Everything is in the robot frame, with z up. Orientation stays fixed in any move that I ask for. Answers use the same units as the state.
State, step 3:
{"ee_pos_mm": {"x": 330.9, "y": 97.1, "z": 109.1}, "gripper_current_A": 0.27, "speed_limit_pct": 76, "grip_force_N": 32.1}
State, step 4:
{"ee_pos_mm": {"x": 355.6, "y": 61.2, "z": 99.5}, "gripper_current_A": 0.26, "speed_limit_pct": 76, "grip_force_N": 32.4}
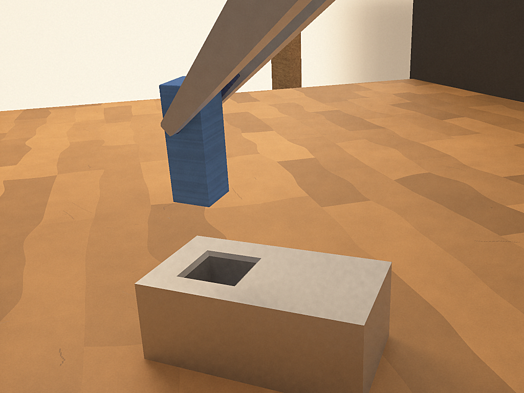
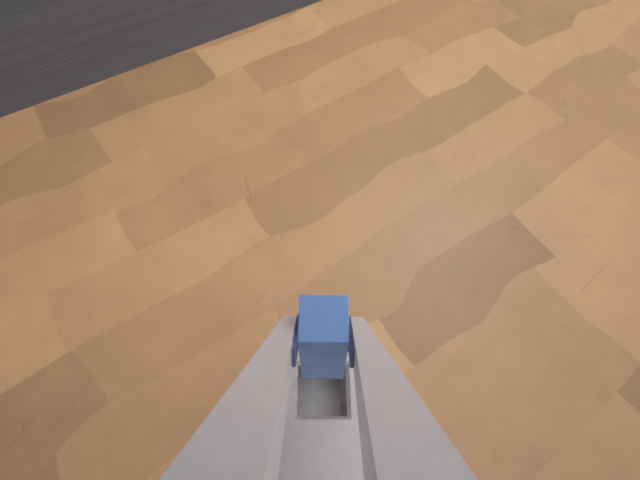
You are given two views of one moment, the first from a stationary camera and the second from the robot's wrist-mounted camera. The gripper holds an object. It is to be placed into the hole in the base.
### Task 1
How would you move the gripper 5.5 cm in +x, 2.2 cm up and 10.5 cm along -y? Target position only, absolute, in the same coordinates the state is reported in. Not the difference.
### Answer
{"x": 410.6, "y": -43.8, "z": 121.5}
